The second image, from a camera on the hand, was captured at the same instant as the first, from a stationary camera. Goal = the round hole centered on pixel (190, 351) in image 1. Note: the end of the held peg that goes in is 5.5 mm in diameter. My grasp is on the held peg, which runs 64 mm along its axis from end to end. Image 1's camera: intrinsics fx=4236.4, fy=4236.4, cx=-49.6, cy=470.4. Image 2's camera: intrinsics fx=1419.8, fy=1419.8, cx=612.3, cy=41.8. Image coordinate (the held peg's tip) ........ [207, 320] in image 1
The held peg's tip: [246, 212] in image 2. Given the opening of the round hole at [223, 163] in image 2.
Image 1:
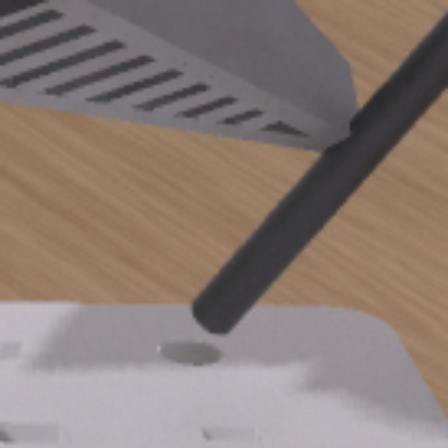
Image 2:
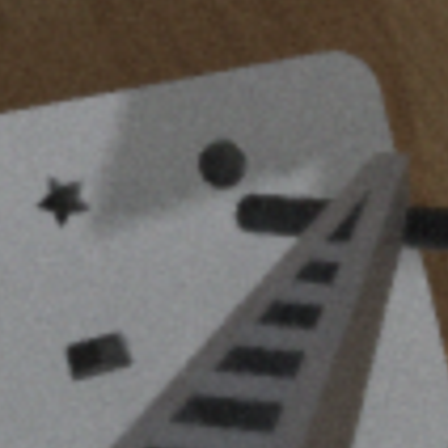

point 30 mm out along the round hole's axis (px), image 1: [219, 104]
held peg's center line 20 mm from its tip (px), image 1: [316, 197]
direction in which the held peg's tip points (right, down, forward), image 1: [-0.56, 0.65, 0.52]
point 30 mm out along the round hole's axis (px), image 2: [285, 135]
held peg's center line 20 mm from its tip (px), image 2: [358, 222]
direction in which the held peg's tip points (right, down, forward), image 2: [-0.86, 0.00, 0.51]
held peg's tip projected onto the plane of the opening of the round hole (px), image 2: [232, 217]
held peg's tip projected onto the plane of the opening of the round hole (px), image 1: [200, 380]
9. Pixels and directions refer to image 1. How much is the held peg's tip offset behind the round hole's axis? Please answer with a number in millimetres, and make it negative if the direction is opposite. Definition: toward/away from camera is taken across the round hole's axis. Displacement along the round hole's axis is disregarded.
-7.5
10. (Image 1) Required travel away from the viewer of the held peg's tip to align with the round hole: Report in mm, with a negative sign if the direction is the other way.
7.5
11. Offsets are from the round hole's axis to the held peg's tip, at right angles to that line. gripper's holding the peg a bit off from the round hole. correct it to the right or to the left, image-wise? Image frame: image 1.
to the left
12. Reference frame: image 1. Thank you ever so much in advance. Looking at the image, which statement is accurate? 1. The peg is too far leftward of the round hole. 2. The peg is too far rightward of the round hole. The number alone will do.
2
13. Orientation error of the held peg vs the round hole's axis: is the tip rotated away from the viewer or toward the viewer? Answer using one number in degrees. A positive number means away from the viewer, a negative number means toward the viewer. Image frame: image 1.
9
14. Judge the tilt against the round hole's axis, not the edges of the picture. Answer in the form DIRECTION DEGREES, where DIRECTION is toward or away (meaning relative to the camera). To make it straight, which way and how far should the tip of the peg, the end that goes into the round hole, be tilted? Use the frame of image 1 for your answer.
toward 9
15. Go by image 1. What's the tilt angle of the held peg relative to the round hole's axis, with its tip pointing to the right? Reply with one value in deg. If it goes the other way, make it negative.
-30
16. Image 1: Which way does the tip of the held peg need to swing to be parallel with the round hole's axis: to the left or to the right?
right
